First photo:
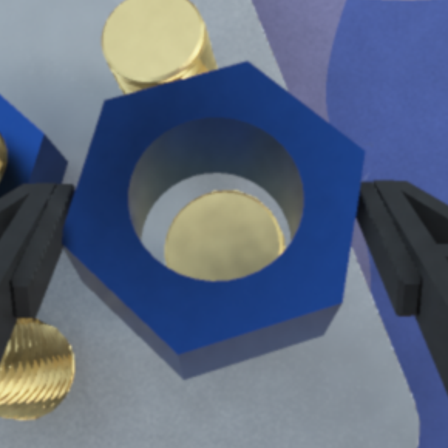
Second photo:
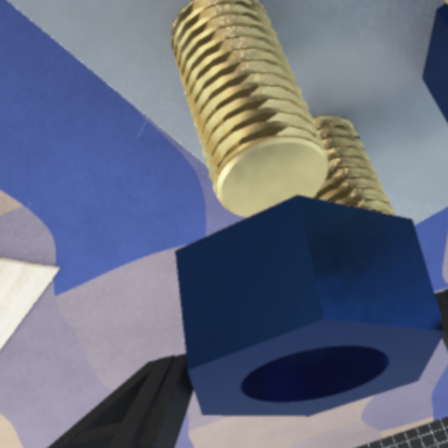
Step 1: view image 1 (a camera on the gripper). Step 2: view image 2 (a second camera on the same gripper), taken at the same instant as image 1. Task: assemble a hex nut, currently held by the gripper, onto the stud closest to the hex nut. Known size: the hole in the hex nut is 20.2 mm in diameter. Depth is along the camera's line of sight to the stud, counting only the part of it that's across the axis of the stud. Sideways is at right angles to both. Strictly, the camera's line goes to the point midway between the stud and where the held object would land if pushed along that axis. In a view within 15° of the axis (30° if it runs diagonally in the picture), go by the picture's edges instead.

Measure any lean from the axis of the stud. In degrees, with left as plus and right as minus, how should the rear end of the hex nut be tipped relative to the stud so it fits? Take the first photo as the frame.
+8°

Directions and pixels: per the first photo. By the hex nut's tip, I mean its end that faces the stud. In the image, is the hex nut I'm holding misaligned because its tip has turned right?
No

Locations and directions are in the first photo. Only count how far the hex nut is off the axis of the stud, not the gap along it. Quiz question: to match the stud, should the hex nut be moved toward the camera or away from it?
Away from it

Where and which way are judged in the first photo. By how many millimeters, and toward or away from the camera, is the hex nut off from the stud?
4.8 mm toward the camera.
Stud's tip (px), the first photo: [222, 246]
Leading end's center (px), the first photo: [216, 242]
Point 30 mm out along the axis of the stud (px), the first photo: [192, 184]
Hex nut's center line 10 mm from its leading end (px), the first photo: [215, 216]
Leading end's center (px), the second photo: [293, 266]
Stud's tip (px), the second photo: [274, 182]
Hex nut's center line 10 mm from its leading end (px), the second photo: [306, 329]
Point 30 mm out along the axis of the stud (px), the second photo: [331, 338]
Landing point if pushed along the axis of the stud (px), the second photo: [259, 168]
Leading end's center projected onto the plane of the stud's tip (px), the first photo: [232, 274]
